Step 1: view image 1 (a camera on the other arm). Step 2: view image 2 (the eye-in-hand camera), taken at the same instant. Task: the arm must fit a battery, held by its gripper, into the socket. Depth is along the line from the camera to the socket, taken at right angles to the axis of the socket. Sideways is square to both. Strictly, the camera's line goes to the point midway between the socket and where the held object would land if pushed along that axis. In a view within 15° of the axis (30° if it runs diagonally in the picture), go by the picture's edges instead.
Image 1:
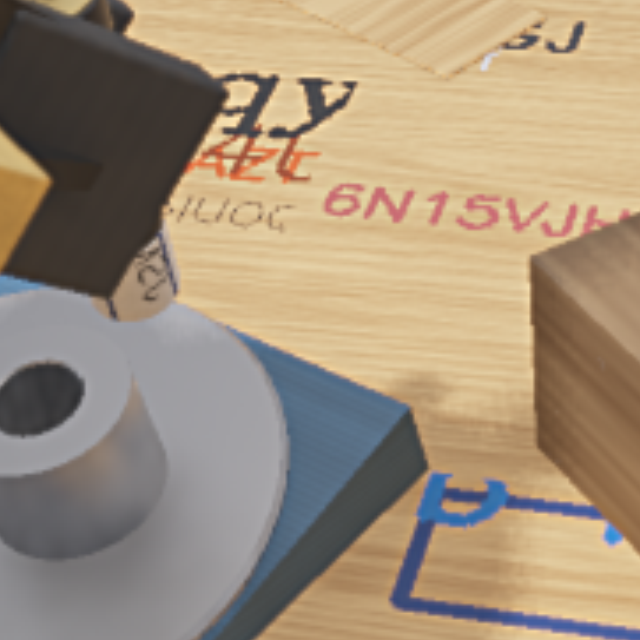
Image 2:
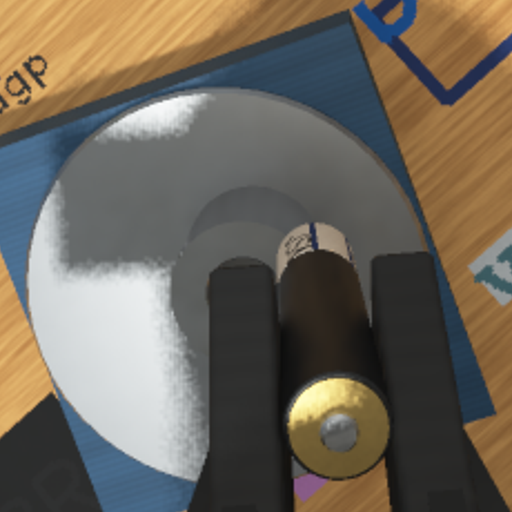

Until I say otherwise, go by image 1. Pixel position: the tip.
(135, 288)
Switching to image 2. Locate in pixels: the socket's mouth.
(244, 294)
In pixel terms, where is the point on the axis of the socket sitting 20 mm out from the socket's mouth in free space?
(228, 357)
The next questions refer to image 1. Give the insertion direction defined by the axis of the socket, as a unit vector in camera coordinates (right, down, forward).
[0.17, 0.65, 0.74]
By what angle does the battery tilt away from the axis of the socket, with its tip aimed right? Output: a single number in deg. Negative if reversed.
-3.4
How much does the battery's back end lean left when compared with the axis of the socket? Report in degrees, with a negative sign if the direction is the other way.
-3.4
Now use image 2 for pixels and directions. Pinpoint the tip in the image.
(315, 259)
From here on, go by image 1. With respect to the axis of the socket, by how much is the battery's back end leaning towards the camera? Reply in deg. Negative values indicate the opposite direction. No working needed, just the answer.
4.5
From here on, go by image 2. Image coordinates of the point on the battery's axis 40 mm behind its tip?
(335, 406)
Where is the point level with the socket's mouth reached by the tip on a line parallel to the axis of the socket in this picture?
(319, 211)
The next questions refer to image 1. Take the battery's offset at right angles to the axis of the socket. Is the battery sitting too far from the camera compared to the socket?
No
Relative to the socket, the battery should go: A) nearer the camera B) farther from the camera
B
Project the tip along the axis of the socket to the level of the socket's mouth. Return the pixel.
(178, 394)
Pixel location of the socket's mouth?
(35, 397)
